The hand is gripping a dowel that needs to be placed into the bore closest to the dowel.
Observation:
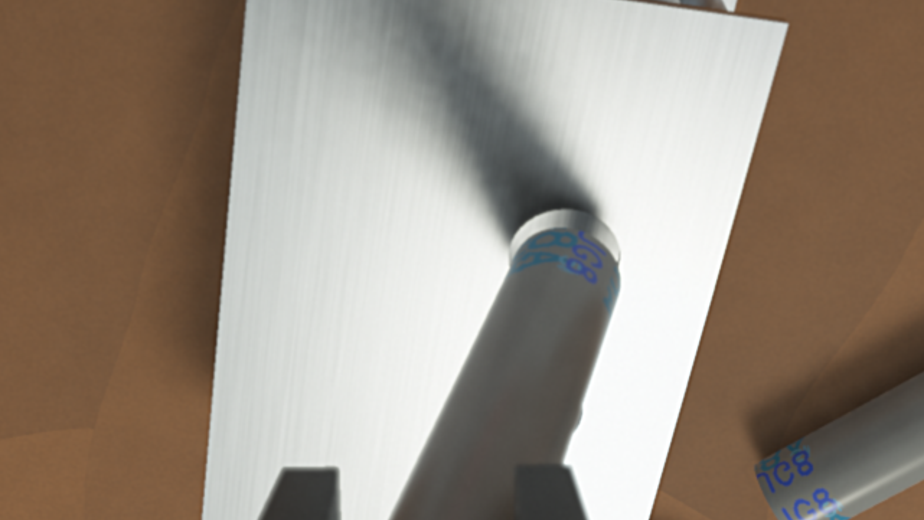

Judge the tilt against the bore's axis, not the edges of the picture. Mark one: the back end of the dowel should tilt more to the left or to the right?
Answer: right
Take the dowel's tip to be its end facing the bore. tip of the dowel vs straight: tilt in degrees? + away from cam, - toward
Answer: +2.8°
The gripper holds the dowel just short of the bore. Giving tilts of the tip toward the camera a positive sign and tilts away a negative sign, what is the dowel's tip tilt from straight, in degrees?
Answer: -2.8°
